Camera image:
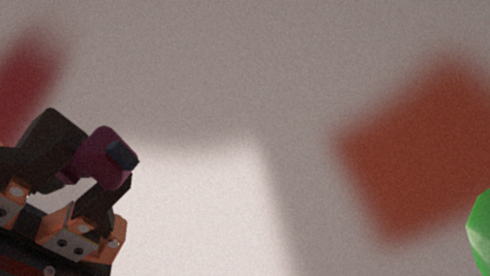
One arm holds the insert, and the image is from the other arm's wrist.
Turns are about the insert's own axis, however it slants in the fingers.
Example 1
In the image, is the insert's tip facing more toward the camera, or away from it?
toward

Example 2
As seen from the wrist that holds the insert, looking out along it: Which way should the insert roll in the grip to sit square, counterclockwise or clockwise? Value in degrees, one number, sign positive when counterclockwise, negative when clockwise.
-9
